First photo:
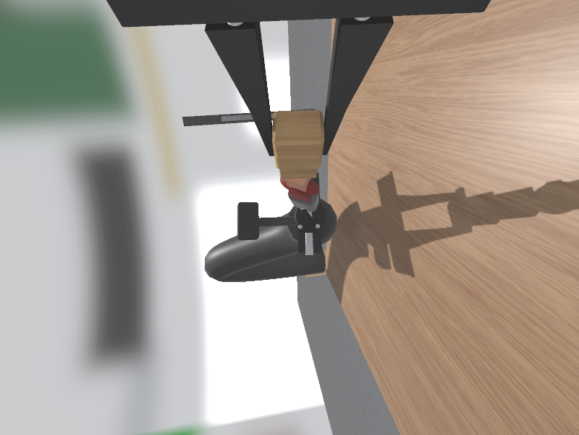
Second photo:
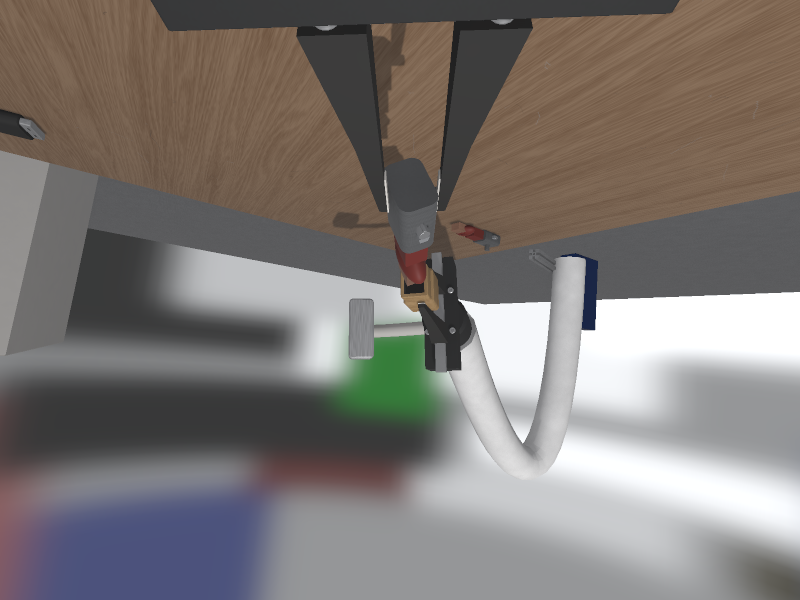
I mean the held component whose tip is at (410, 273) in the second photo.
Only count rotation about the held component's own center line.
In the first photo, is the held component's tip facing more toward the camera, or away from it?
toward
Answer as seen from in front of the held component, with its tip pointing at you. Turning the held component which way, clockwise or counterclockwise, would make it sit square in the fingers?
counterclockwise
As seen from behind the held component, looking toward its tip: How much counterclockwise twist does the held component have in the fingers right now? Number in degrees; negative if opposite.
21
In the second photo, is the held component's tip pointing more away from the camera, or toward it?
away
